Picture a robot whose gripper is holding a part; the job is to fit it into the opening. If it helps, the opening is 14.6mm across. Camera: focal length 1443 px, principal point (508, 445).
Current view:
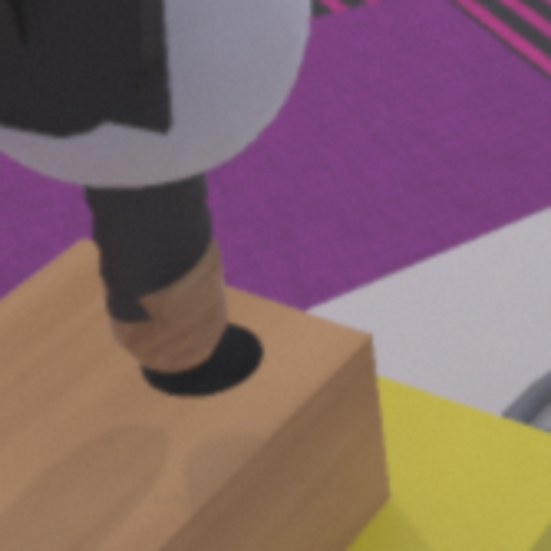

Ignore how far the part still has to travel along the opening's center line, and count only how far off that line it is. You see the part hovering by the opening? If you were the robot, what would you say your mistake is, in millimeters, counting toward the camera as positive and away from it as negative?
+5.7 mm

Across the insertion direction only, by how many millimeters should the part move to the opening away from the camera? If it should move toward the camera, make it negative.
+5.7 mm

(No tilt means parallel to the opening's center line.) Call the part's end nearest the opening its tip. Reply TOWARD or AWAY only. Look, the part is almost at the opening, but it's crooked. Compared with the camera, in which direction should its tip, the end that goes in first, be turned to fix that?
TOWARD

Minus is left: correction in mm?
2.8 mm

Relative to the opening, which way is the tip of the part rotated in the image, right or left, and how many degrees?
Left, 2.7 degrees

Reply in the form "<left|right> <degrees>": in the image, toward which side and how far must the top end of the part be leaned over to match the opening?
left 2.7

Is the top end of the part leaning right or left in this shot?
Right.
